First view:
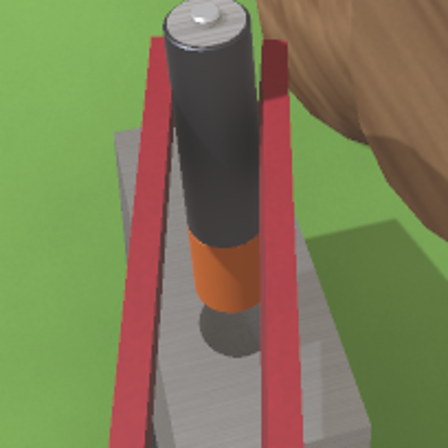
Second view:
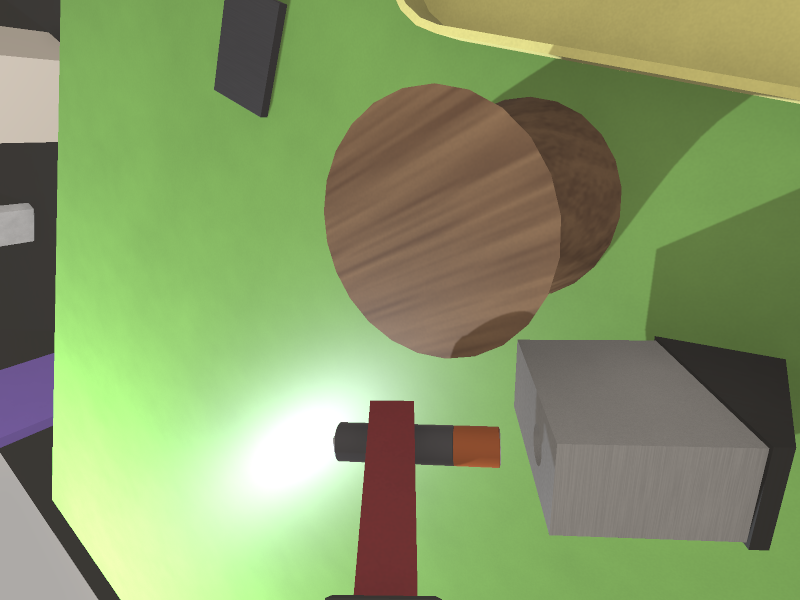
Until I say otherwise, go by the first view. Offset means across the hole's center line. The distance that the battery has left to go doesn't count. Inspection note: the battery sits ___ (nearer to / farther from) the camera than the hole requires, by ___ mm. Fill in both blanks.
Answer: Nearer to, 0.8 mm

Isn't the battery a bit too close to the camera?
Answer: Yes

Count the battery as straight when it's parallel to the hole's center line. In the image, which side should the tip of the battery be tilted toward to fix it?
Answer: Left

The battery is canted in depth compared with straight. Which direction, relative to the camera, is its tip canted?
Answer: Toward the camera
